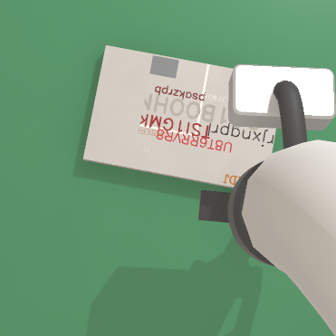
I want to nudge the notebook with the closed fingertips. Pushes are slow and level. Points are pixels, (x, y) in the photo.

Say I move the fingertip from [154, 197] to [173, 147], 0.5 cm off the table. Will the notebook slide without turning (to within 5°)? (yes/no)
yes
